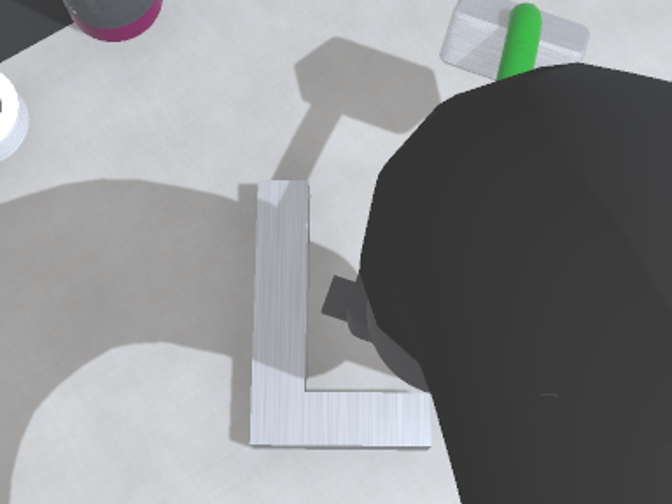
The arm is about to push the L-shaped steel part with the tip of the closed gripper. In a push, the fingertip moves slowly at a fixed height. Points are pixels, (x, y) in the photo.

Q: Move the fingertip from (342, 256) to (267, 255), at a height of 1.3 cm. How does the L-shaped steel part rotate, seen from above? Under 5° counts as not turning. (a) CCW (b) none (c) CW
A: a
